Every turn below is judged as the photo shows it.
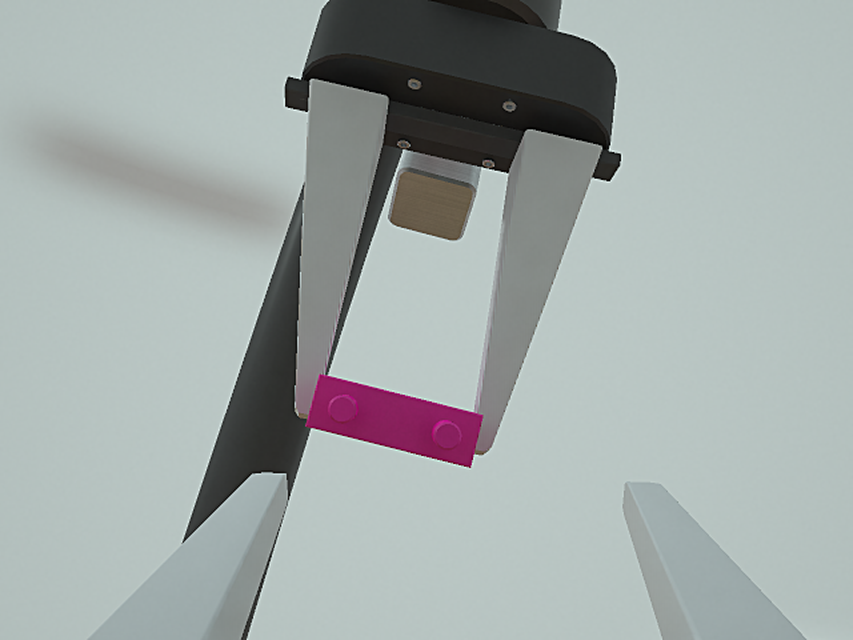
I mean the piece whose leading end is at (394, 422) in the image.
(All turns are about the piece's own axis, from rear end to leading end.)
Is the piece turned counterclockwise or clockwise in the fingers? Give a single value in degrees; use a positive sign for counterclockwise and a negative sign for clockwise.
-2
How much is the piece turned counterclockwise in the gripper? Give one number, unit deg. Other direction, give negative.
-2
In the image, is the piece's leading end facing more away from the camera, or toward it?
Toward
